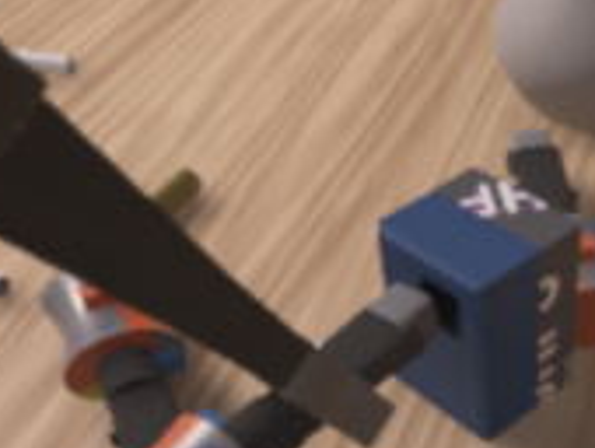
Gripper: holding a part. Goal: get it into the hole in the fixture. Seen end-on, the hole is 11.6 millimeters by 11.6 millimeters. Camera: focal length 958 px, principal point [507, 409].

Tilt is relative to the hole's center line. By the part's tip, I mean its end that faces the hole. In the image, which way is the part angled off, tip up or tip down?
Tip up

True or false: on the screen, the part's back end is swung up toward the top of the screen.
False

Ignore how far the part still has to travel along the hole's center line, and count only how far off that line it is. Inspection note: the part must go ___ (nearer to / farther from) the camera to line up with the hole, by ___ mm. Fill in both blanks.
Nearer to, 4 mm

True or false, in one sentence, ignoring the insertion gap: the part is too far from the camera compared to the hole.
True, it is too far from the camera.

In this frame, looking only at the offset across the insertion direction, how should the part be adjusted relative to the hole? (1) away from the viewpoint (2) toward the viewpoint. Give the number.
2

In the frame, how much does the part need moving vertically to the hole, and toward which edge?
2 mm, toward the bottom edge

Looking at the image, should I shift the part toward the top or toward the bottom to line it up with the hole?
Shift it toward the bottom of the image.
